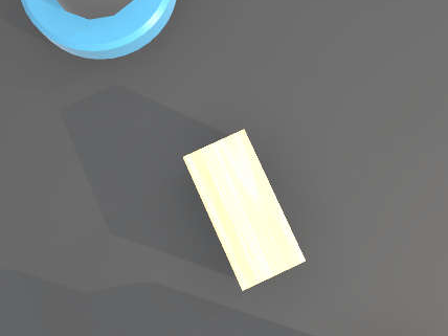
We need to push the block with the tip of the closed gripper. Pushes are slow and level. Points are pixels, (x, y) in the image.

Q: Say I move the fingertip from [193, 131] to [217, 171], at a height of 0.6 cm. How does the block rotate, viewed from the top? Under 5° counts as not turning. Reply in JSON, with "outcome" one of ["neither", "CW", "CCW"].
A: {"outcome": "neither"}
